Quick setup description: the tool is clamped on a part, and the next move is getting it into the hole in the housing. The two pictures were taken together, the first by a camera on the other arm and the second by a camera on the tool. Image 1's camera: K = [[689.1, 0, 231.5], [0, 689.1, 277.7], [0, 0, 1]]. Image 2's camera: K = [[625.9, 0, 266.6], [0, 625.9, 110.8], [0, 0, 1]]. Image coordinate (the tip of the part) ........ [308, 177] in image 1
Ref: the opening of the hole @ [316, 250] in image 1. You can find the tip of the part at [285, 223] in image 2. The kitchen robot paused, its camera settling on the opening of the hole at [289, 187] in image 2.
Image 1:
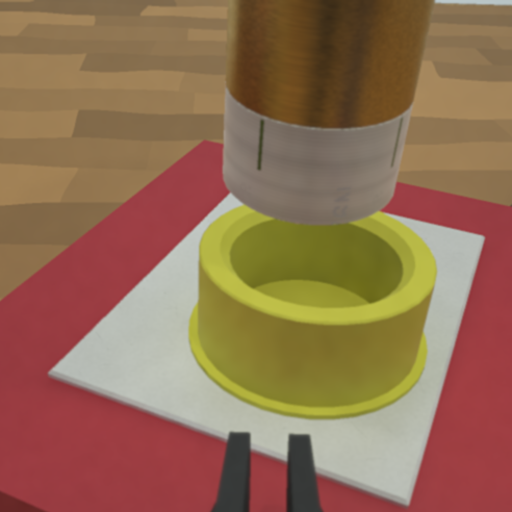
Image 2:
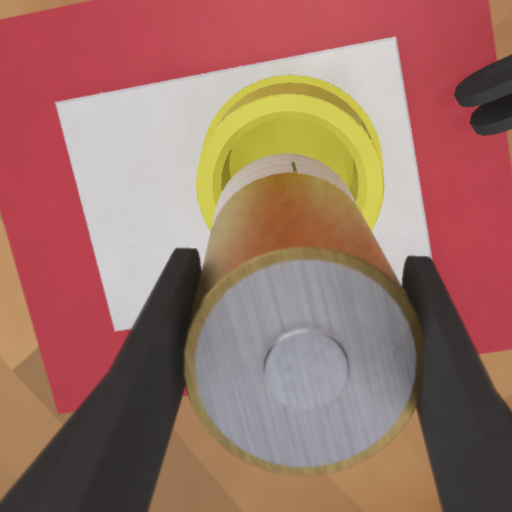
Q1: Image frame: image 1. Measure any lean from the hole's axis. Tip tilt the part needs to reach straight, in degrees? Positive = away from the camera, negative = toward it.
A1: -5.2°
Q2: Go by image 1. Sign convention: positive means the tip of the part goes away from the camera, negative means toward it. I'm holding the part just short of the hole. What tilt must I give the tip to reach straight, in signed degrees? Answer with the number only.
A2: -5.2
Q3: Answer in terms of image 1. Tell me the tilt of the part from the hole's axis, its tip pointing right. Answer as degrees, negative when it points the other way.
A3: -0.6
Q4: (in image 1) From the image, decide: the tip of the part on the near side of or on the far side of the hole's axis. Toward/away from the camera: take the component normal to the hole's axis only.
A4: Far side
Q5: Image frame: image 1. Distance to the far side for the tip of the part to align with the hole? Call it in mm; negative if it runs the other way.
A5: -2
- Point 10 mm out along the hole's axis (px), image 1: [322, 206]
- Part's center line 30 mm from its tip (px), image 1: [327, 20]
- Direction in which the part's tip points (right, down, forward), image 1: [-0.03, 0.77, 0.63]
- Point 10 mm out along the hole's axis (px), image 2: [288, 200]
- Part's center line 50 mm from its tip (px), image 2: [300, 326]
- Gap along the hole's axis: 15 mm
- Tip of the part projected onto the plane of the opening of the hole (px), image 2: [287, 202]
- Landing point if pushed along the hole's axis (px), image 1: [300, 242]
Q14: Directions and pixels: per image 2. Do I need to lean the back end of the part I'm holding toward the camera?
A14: No.
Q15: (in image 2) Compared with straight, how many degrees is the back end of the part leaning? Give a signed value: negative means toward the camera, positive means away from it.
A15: -3.2°
